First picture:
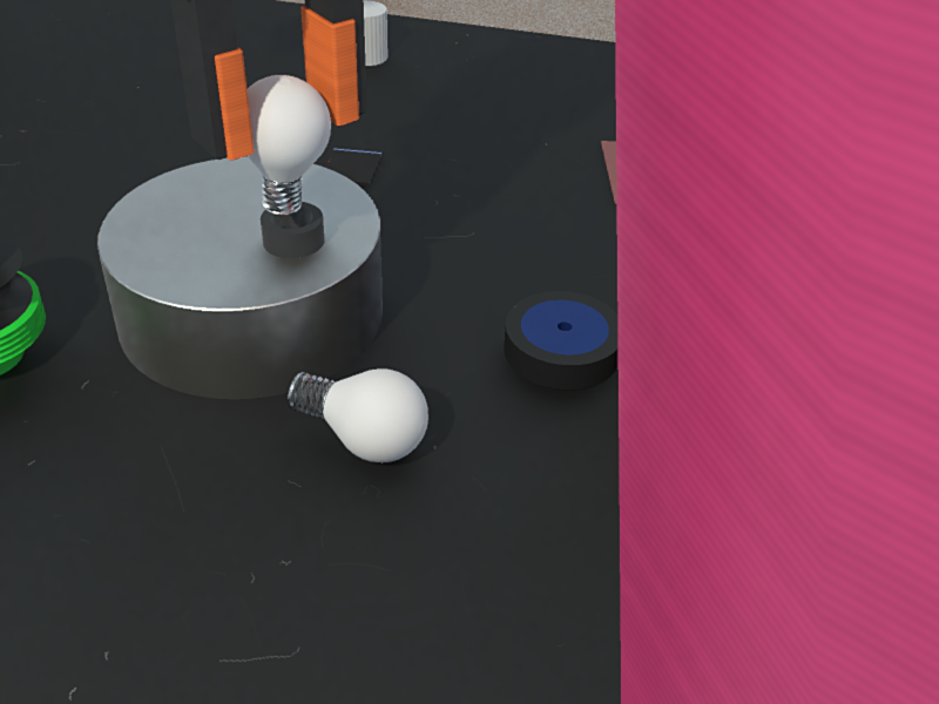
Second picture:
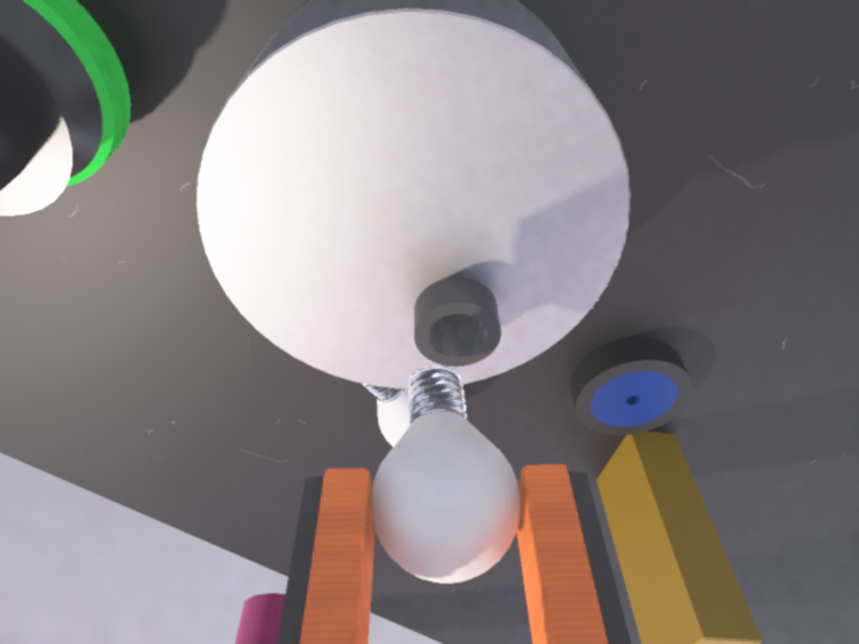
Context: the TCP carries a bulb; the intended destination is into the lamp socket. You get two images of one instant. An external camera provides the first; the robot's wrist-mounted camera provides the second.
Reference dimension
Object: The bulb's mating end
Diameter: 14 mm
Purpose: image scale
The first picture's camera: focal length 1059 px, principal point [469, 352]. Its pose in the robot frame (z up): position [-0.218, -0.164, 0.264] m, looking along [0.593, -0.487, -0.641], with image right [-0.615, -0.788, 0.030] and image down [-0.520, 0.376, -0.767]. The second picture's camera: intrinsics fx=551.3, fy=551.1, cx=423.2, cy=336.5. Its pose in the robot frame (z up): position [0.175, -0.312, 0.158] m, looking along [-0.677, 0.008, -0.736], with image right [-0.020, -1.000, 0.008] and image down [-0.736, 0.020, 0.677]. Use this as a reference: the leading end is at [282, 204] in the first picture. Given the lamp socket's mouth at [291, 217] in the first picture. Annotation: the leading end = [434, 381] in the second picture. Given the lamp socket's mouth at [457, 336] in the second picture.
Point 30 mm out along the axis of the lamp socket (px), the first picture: [285, 144]
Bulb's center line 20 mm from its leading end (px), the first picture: [282, 156]
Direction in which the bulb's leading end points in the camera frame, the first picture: [-0.13, 0.73, 0.67]
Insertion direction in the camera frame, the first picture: [-0.03, 0.77, 0.64]
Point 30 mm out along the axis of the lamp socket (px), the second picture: [464, 428]
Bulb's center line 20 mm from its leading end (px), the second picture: [440, 450]
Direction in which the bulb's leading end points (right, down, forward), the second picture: [-0.06, -0.74, 0.67]
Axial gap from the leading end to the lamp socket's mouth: 11 mm
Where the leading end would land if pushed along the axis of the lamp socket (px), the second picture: [433, 351]
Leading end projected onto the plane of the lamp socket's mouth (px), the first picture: [284, 229]
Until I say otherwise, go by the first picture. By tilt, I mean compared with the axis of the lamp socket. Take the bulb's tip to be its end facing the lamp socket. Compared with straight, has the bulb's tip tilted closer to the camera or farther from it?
Farther from the camera.
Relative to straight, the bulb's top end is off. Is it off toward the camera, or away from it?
toward
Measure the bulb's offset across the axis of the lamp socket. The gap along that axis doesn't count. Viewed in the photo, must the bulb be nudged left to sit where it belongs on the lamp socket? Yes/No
No
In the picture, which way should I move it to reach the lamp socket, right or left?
right
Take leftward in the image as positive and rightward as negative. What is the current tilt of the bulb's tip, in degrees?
5°
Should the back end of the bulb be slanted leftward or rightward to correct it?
It should be slanted leftward.
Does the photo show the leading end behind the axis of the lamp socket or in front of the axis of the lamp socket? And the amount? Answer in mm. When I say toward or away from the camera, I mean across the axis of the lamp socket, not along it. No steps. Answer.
8 mm in front
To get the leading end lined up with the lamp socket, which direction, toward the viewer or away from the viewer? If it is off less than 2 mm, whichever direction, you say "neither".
Away
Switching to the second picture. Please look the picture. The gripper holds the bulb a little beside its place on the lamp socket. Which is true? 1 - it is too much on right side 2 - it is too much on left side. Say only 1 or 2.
2
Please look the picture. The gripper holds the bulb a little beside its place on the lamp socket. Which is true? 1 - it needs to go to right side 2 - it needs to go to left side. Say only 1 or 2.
1
